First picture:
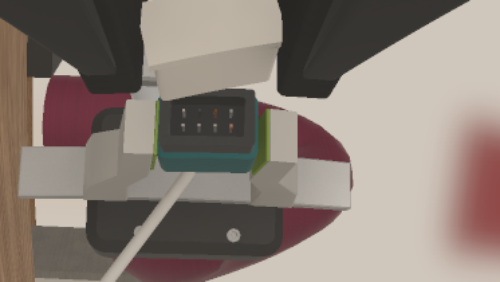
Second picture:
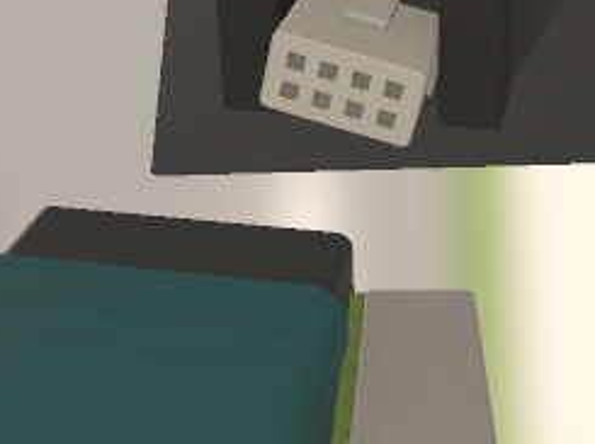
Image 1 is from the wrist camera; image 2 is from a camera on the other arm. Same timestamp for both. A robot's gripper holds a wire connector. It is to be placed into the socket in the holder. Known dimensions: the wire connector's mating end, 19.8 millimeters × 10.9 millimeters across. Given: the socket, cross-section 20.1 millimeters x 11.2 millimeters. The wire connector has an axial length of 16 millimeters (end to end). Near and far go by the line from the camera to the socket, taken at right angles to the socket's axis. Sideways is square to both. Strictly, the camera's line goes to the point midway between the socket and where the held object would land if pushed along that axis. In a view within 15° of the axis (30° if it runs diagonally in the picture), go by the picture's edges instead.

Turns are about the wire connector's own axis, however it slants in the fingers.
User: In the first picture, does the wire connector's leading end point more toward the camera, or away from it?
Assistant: away
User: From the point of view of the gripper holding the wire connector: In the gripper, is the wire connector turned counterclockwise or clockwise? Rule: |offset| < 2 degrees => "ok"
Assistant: counterclockwise
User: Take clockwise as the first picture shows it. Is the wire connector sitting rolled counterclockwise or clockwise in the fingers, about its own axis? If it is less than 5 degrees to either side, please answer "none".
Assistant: counterclockwise
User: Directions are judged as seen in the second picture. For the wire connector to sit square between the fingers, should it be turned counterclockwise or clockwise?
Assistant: counterclockwise
